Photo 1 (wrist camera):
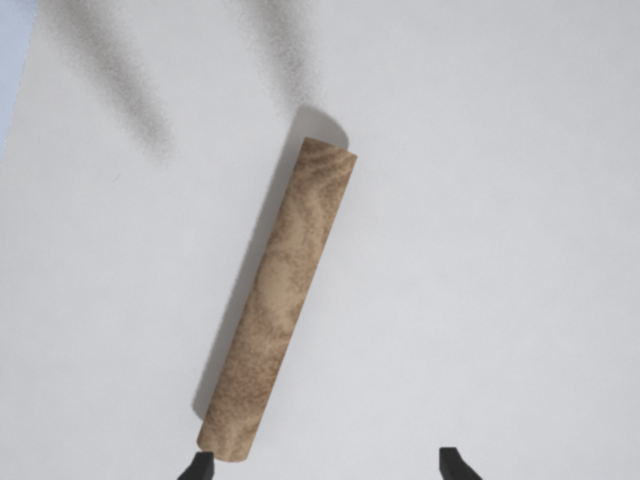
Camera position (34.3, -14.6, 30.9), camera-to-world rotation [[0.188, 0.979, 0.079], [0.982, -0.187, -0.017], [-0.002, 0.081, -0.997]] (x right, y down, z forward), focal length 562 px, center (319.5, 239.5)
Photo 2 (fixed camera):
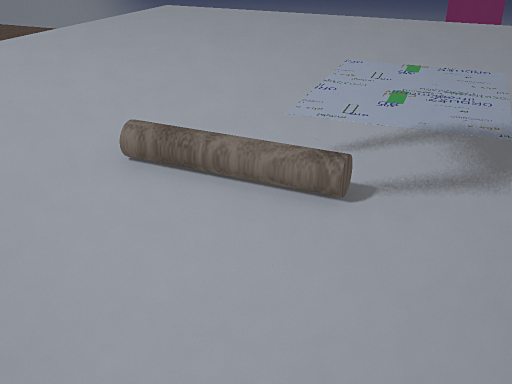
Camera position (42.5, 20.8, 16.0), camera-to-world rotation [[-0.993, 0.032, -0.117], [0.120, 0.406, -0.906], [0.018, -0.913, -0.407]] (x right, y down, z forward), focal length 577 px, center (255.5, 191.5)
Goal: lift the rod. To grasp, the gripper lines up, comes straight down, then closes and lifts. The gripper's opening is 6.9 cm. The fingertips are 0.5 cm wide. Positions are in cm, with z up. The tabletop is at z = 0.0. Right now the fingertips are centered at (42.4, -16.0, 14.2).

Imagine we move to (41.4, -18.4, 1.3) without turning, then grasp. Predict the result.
It's held firmly, and lifts cleanly.

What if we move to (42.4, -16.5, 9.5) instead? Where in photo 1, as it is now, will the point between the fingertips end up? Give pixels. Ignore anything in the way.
(312, 406)
